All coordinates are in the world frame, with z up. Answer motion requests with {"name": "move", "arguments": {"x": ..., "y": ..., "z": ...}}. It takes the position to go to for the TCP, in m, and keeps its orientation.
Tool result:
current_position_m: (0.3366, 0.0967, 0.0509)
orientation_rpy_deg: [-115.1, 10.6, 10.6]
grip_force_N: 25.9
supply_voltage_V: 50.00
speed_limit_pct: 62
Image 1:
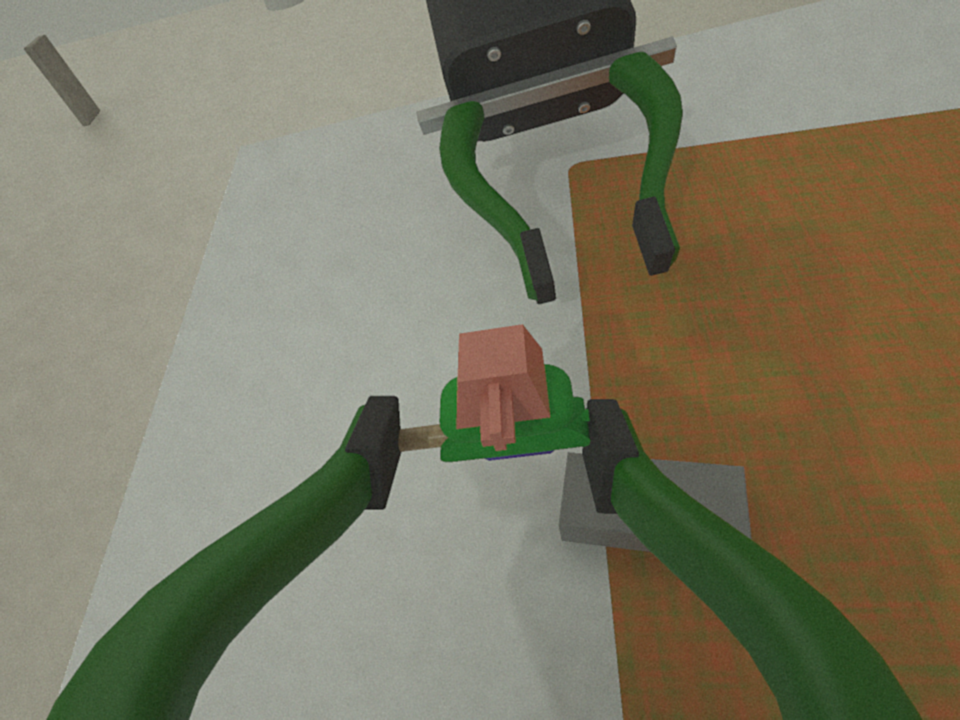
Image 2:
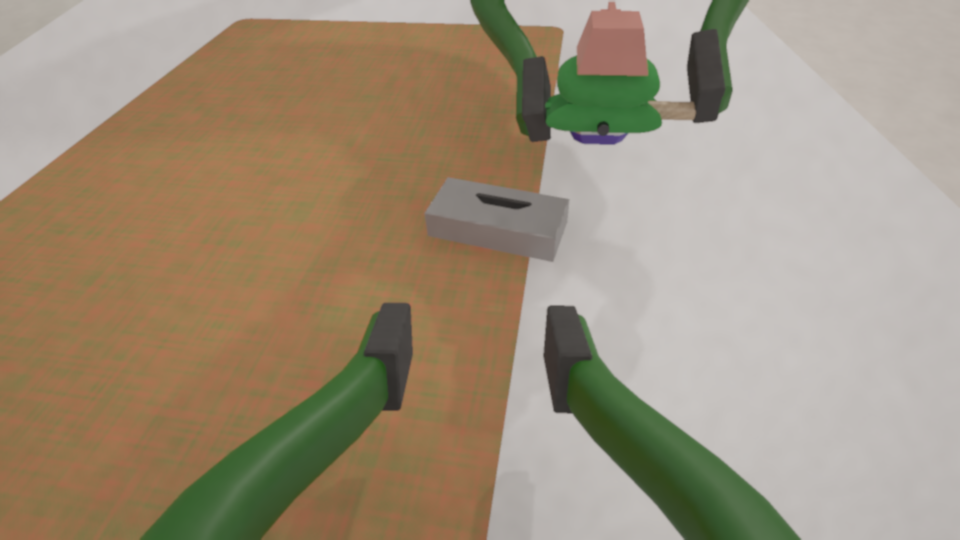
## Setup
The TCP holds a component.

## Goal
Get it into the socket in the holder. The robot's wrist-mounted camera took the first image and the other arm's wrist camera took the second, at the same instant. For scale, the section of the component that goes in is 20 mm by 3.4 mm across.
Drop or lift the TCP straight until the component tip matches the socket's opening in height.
{"name": "move", "arguments": {"x": 0.3366, "y": 0.0967, "z": 0.0220}}
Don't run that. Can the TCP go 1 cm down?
{"name": "move", "arguments": {"x": 0.3366, "y": 0.0967, "z": 0.0409}}
